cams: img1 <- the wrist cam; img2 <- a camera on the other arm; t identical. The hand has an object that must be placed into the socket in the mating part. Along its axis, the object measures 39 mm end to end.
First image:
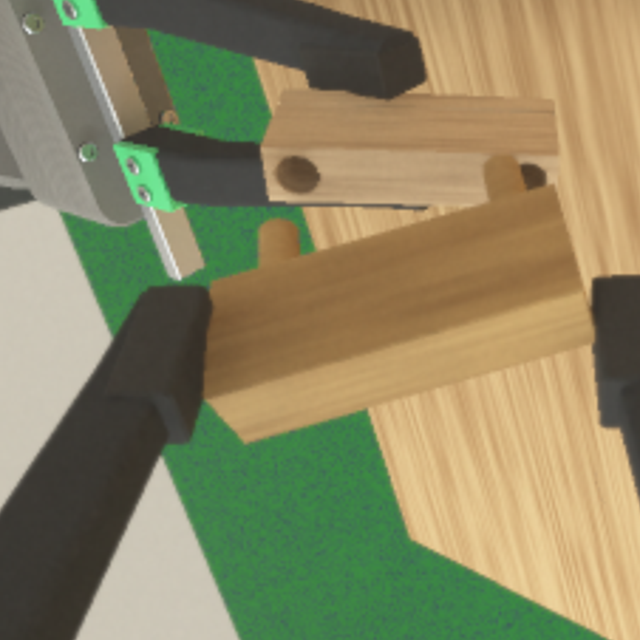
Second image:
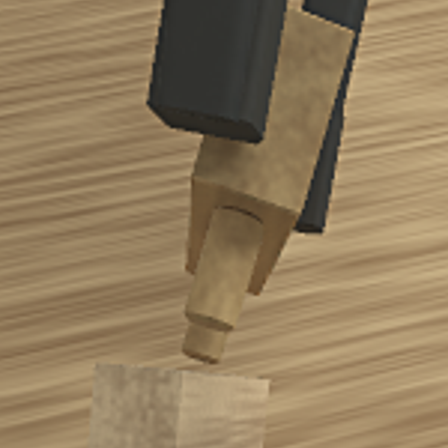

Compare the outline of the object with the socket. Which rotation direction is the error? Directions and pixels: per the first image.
Counterclockwise
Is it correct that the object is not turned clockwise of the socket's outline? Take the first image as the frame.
Yes
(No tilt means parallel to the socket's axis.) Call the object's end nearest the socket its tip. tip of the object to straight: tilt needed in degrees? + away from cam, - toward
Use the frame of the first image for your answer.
+7.5°
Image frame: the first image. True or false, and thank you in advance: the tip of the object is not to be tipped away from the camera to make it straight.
False
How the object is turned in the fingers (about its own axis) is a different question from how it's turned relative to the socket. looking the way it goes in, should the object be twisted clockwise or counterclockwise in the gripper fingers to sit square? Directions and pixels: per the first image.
clockwise
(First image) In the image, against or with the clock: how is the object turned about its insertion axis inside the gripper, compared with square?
against the clock
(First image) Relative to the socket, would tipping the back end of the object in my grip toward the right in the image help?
No
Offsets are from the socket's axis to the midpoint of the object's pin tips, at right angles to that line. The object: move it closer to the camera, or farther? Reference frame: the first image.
Closer
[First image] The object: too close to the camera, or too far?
Too far
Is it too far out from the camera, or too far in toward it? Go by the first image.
Too far out from the camera, 2 mm.
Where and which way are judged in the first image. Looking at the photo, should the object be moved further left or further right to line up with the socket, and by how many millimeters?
Further right, 4 mm
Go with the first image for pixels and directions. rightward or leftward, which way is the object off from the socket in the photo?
leftward
